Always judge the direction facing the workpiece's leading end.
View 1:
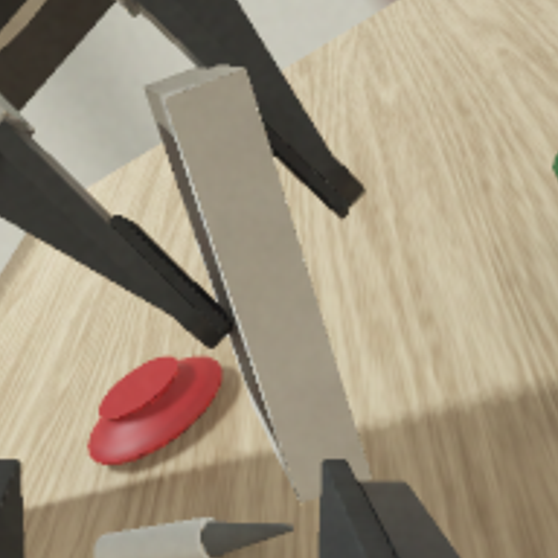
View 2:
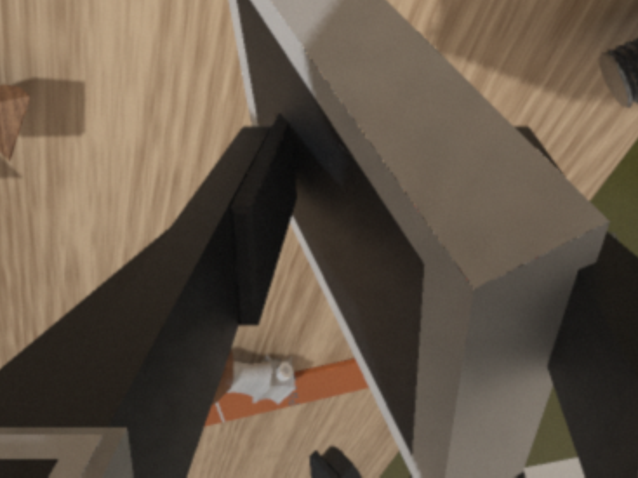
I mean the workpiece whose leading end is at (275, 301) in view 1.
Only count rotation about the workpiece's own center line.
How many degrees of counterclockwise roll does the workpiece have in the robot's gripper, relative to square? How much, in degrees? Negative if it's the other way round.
-28

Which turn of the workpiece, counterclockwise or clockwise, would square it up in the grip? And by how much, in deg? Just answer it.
Counterclockwise, 28 deg

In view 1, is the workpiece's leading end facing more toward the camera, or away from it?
Toward
